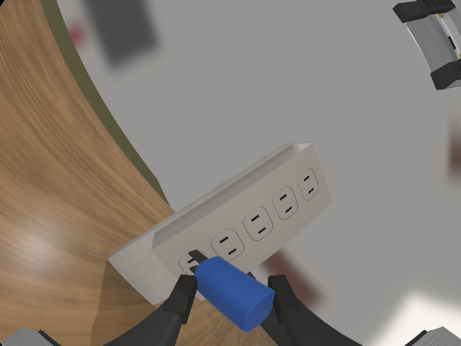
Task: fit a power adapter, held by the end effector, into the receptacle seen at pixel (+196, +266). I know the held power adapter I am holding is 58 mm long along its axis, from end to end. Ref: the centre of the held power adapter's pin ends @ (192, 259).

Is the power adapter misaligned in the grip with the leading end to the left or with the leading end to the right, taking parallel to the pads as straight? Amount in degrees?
Left, 42°
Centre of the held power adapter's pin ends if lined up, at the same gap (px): (199, 273)

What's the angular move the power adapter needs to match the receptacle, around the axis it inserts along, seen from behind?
31 degrees counterclockwise

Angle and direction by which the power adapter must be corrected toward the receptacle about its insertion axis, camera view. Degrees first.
31° counterclockwise

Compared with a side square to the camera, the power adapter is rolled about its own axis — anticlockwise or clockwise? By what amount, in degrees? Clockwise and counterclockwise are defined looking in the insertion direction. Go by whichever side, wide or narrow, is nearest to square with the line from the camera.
Clockwise, 35°

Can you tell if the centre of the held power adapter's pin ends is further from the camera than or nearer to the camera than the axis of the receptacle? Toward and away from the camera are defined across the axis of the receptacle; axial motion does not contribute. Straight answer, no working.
Nearer

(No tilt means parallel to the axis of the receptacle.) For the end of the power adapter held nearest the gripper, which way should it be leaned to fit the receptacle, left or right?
left
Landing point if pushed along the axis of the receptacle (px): (190, 252)
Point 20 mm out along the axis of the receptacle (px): (201, 282)

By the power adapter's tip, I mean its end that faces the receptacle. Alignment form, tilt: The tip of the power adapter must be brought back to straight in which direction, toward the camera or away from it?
The tip must be brought back 8° away from the camera.

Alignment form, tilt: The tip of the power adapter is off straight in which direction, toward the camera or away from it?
The tip is off straight by 8° toward the camera.
